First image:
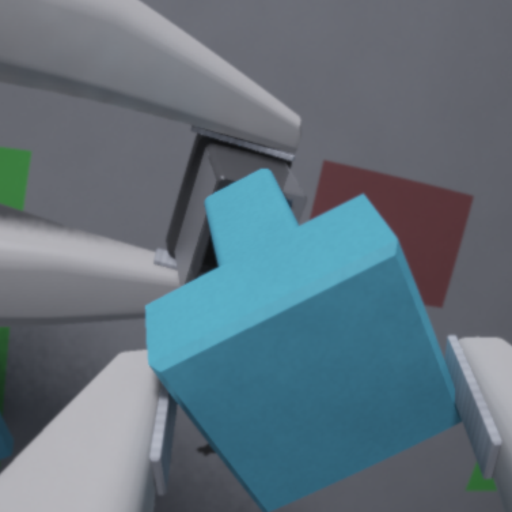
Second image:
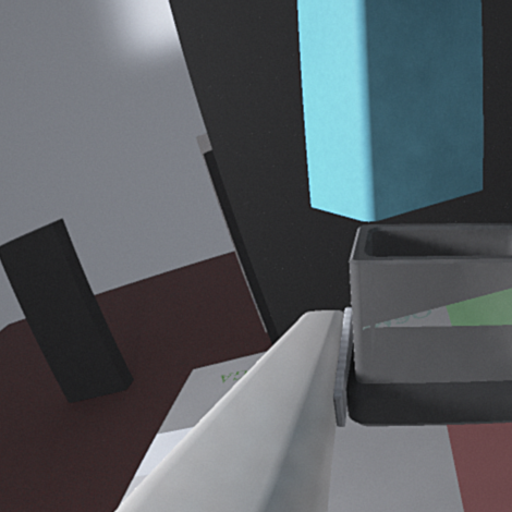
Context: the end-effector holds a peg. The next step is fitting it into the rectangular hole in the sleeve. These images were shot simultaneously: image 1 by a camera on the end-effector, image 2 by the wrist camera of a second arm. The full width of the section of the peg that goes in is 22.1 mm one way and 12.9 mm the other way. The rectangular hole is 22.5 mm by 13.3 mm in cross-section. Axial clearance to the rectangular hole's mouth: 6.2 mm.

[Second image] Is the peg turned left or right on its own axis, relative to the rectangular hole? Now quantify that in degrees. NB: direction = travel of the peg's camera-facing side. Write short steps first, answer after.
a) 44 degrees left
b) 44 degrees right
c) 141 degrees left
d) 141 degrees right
Across its tip, its midline runs from (336, 213) to (452, 182)
Matched to the rectangular hole, that would run from (320, 199) to (480, 193)
So it's rolled about 44° right
So: b
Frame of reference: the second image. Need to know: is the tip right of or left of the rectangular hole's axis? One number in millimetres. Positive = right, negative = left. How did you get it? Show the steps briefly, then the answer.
Tip at (400, 196), rectangular hole at (449, 239)
Gap along the axis ≈ 6.2 mm
Pushed straight in, it lands at (400, 239)
Its miss has a component of 49.0 px left
Scale that way ≈ 7.14 px/mm
Offset = 49.0 / 7.14 = 6.9 mm
So: -6.9
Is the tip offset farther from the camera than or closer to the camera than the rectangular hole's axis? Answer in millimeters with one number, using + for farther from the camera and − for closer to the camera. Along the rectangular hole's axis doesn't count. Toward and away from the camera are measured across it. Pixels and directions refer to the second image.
0.1
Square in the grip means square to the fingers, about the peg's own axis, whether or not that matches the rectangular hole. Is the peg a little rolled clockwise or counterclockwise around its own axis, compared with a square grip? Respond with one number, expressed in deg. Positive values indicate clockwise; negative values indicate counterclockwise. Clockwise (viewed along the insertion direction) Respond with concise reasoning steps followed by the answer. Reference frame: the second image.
Across its tip, its midline runs from (336, 213) to (452, 182)
Square in the fingers, that would run from (321, 206) to (472, 187)
So it's rolled about 24° counterclockwise
So: -24
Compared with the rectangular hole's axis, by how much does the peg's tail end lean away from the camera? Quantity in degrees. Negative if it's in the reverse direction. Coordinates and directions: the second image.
-2
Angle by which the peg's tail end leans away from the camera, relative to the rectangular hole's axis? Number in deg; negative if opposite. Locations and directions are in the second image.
-2
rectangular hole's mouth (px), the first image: (243, 249)
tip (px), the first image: (262, 233)
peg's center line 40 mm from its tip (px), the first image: (313, 368)
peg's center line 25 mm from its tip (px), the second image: (393, 11)
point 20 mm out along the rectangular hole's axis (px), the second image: (450, 95)
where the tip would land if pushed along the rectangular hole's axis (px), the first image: (256, 217)
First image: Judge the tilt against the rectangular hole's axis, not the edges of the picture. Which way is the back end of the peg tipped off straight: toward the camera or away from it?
The back end is tipped toward the camera.
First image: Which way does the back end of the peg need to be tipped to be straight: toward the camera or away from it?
The back end needs to be tipped away from the camera.
